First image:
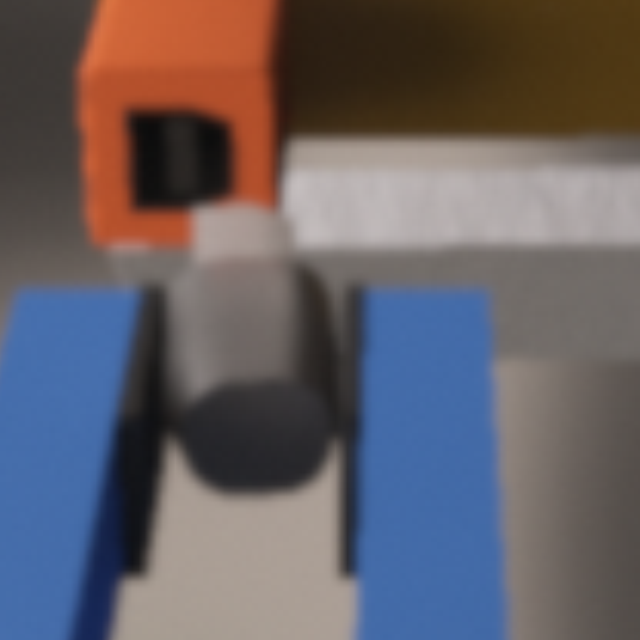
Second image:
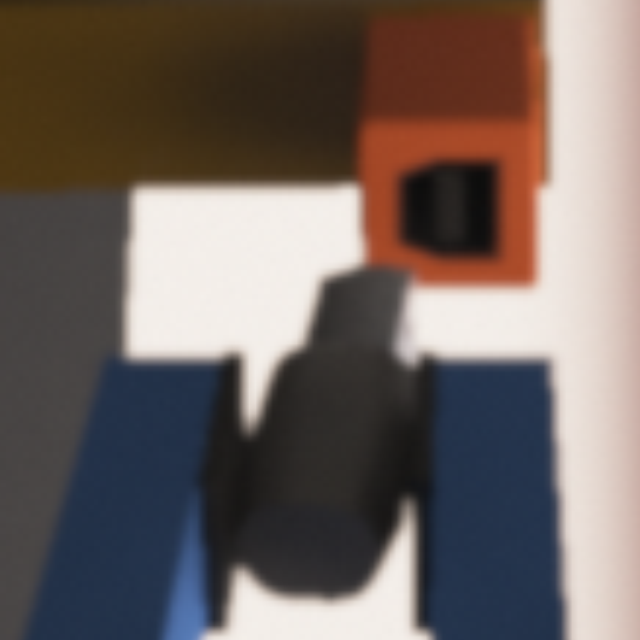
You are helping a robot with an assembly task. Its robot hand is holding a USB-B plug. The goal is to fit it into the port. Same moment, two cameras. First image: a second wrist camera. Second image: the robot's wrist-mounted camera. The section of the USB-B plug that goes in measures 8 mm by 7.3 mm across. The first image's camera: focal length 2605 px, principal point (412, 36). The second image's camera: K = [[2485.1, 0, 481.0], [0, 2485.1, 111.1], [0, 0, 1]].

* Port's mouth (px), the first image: (181, 159)
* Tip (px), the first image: (244, 254)
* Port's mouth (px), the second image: (449, 209)
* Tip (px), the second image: (368, 307)
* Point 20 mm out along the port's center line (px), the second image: (446, 324)
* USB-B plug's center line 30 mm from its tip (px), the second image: (310, 550)
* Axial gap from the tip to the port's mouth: 17.0 mm
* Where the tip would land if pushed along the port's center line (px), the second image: (376, 210)
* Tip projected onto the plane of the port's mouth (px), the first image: (256, 158)
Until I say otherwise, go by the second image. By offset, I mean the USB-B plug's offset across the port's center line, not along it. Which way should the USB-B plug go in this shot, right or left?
It should go right.
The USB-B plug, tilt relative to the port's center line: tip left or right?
Right
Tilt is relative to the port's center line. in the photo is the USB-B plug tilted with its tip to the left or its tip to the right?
right
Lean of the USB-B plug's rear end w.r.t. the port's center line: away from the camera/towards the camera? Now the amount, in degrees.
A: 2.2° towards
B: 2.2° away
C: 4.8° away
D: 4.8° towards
C
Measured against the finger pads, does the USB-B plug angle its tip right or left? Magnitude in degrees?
Right, 5.1°
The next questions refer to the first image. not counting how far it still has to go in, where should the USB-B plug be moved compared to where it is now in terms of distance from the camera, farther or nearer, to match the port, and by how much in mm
farther, 1.2 mm
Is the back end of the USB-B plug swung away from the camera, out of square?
No
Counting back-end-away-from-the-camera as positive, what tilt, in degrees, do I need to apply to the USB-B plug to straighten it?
5.3 degrees
